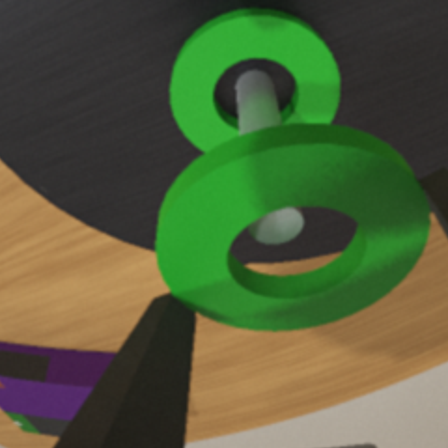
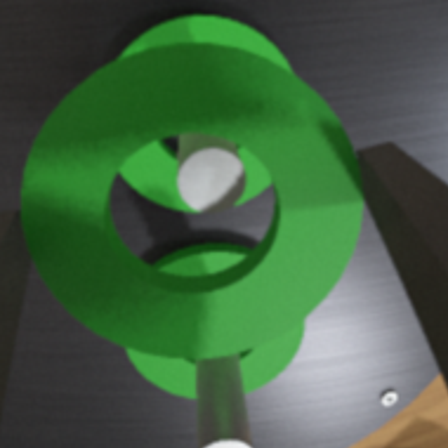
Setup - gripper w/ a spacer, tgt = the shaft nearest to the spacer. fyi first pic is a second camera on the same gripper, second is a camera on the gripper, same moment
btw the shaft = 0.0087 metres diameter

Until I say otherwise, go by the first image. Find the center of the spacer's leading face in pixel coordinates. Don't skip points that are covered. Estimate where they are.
(292, 232)
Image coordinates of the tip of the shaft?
(275, 225)
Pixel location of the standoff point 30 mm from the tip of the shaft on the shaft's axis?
(304, 400)
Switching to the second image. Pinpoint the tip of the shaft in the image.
(212, 181)
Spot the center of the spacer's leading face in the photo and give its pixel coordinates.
(192, 203)
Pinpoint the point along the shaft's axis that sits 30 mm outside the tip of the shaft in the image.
(230, 293)
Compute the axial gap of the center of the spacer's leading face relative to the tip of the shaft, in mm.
4 mm
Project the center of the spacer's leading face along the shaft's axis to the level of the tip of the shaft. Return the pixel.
(191, 192)
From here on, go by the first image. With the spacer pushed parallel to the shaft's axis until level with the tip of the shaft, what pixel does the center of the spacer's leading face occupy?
(289, 214)
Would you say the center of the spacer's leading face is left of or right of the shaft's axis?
right
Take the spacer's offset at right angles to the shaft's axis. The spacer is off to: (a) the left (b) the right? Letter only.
b
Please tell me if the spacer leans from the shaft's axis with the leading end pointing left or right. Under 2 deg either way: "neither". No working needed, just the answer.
neither
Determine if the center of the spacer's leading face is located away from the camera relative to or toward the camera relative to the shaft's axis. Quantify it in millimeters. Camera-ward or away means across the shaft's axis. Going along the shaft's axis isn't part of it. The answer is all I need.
toward, 2 mm
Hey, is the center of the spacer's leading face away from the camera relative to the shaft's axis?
no
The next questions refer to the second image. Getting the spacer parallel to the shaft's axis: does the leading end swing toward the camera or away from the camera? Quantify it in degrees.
0 deg
